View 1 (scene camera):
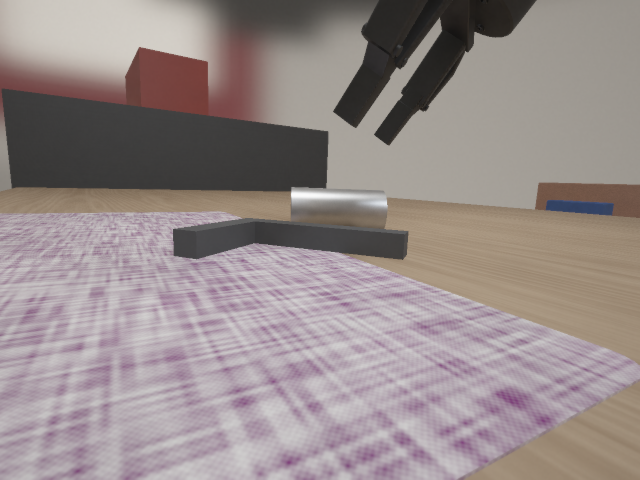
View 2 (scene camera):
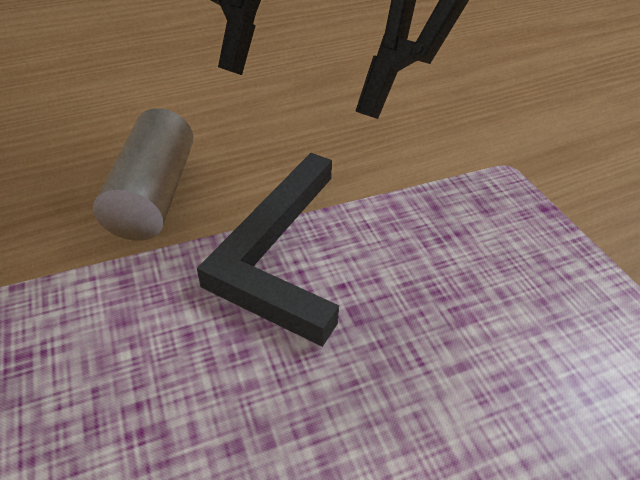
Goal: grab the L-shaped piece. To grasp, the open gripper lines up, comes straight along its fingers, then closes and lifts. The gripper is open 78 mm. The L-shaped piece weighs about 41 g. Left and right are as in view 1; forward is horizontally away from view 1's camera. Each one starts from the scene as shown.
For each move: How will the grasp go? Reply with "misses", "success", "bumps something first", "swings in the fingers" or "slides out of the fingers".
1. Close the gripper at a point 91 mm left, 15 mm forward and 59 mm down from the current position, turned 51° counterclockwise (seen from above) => slides out of the fingers
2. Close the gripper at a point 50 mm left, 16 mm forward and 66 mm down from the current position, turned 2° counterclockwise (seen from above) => success
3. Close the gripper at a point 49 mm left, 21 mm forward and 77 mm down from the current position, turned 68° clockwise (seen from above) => bumps something first
